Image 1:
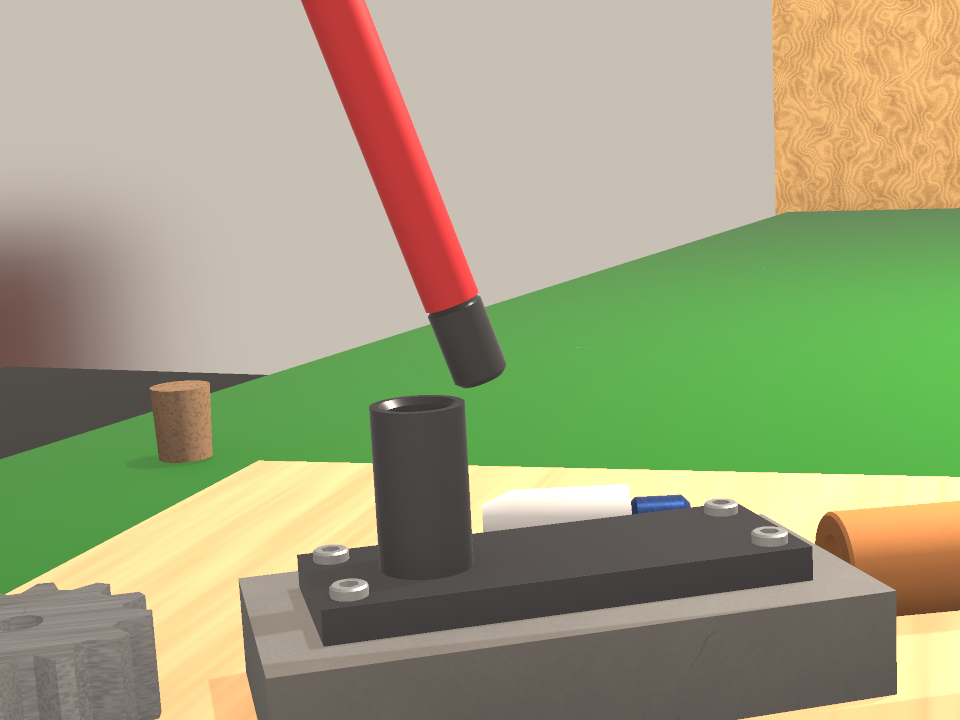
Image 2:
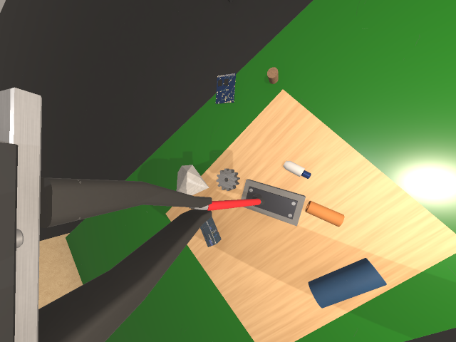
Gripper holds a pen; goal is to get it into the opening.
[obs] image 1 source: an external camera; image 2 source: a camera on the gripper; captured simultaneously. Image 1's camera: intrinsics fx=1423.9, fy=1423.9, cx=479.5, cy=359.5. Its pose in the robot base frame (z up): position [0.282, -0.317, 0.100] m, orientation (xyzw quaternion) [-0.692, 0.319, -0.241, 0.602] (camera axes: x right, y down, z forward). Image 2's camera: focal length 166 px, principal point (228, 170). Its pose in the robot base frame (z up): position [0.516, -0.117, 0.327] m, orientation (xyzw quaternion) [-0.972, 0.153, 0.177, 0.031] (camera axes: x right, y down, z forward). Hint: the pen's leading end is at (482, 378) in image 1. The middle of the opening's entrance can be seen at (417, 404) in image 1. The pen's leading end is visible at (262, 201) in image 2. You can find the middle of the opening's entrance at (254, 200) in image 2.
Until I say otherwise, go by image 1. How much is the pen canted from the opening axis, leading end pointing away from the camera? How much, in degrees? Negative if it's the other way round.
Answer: 3
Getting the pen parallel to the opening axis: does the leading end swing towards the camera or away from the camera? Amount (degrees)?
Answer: towards, 3 deg
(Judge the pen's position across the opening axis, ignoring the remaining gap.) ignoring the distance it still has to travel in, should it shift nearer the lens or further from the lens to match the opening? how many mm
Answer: nearer the lens, 6.1 mm
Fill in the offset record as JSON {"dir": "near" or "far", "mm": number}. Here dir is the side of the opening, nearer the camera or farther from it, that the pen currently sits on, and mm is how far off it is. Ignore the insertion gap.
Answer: {"dir": "far", "mm": 6.1}
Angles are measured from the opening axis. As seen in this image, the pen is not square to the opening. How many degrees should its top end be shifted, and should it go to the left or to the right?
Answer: 18 degrees, to the right
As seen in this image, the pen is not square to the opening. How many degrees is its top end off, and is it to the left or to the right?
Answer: 18 degrees, to the left
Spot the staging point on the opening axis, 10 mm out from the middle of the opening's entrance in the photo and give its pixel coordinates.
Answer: (413, 346)
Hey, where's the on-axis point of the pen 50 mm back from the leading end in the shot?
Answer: (376, 109)
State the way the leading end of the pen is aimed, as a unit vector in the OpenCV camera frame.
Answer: [0.36, 0.91, 0.21]
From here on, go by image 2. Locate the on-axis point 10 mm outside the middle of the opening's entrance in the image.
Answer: (253, 201)
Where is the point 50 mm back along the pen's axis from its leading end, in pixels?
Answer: (245, 202)
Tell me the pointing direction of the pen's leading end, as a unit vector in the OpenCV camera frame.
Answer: [0.62, 0.10, 0.78]
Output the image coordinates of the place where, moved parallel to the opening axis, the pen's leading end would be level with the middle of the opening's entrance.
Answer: (262, 201)
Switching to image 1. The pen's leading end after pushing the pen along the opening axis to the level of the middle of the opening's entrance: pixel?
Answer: (483, 393)
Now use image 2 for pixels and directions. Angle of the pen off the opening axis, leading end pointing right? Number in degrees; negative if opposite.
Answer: 18
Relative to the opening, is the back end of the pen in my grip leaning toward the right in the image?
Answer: No
